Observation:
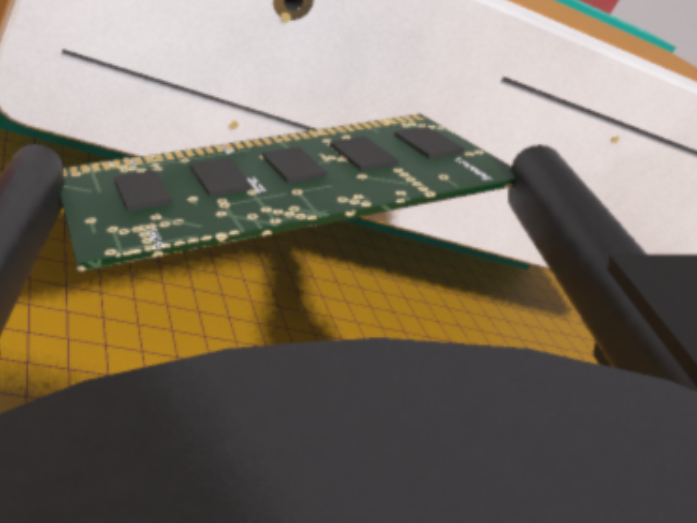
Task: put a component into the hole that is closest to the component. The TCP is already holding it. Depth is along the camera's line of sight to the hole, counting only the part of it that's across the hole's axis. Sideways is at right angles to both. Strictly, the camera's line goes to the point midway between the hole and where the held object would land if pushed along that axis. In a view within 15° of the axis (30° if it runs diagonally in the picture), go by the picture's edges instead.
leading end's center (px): [251, 142]
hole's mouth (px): [241, 109]
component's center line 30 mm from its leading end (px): [308, 202]
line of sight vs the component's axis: 27°
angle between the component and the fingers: 19°
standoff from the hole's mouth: 9.0 mm
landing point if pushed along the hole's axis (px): [241, 121]
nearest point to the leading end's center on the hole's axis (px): [250, 130]
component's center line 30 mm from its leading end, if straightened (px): [290, 232]

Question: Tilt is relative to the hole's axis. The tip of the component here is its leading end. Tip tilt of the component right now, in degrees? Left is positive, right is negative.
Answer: +9°

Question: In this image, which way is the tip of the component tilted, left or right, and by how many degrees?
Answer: Left, 9 degrees

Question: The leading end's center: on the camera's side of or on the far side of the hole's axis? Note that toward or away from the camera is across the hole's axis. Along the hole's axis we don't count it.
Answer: far side

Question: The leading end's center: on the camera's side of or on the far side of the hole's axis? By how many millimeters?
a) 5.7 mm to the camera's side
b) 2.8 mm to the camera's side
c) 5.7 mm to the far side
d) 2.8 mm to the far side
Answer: d

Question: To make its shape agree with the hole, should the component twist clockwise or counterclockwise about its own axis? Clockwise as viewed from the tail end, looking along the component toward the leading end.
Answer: clockwise

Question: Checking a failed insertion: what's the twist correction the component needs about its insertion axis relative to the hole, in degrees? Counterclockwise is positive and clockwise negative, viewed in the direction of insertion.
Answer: -24°

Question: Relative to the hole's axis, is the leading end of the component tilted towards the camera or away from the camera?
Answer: away
